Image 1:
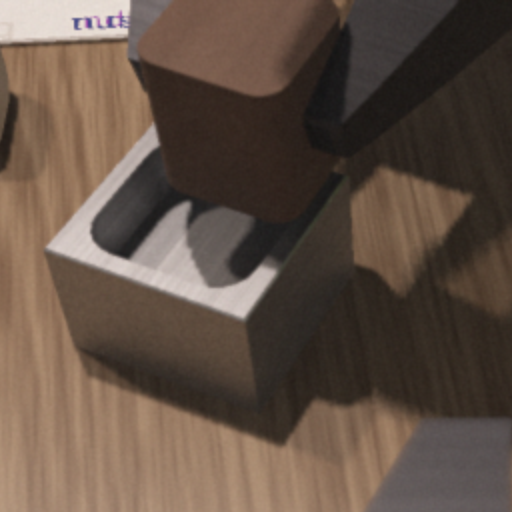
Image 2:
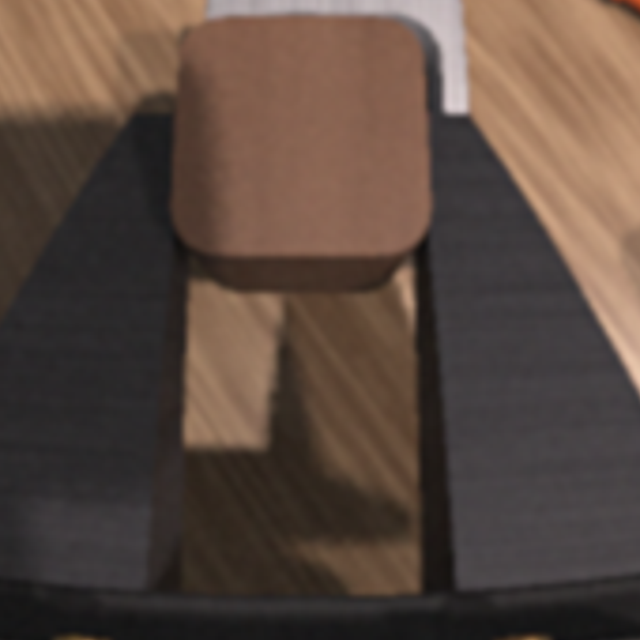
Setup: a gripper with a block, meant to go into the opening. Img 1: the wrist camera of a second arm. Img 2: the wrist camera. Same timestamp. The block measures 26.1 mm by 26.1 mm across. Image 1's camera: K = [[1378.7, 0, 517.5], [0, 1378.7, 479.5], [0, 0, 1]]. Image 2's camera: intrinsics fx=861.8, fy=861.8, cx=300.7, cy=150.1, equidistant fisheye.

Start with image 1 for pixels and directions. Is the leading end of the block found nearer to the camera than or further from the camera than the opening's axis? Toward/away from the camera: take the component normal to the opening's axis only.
Further
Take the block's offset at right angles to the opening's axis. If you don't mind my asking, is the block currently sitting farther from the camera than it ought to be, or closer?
farther
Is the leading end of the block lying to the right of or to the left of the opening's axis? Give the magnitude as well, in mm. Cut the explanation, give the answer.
Right, 11.5 mm
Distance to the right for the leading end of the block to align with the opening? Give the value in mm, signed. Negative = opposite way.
-11.5
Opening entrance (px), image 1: (200, 210)
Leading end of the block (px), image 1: (259, 158)
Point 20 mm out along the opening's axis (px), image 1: (183, 119)
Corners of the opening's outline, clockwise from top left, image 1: (167, 130), (321, 181), (235, 298), (73, 241)
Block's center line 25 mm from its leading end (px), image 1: (241, 42)
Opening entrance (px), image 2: (336, 112)
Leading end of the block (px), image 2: (301, 196)
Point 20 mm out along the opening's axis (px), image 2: (343, 61)
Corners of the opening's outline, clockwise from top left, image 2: (229, 12), (439, 13), (450, 220), (224, 220)
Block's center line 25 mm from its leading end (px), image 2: (301, 137)
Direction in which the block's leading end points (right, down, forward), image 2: [0.00, 0.30, 0.95]
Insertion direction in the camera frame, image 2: [0.00, 0.26, 0.96]
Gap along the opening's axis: 3.5 mm
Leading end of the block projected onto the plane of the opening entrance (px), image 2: (301, 201)
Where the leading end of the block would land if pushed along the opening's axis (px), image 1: (261, 173)
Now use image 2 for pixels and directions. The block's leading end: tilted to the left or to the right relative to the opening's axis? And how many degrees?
0 degrees
